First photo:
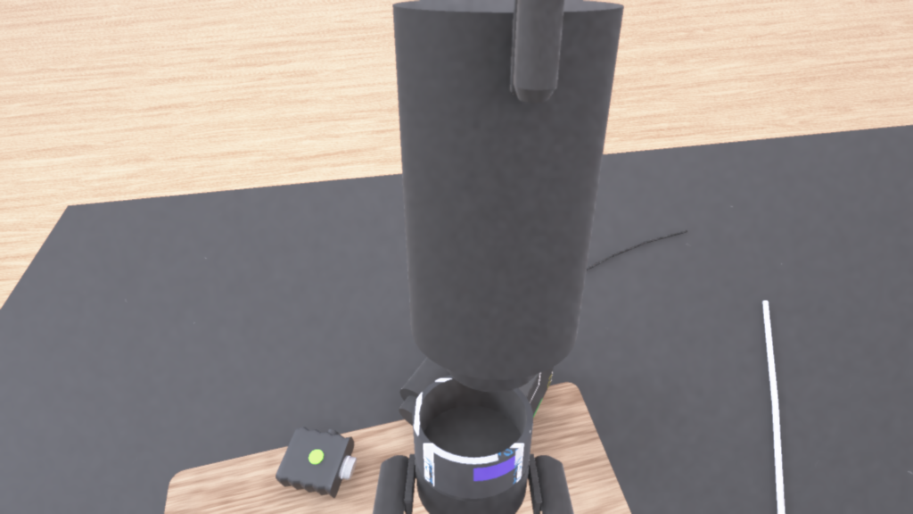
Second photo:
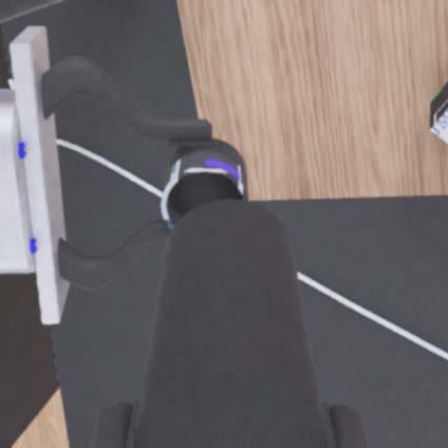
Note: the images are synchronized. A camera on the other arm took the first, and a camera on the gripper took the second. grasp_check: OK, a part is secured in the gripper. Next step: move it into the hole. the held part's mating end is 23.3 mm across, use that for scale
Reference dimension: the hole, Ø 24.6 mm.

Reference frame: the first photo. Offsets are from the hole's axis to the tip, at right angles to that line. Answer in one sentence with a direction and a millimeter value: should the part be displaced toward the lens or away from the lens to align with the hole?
It should be displaced 7.8 mm toward the lens.
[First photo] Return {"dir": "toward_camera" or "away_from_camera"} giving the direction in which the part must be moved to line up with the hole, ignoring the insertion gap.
{"dir": "toward_camera"}
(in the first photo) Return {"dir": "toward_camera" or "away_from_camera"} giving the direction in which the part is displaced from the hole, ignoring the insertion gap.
{"dir": "away_from_camera"}
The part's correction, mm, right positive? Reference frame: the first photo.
-4.0 mm
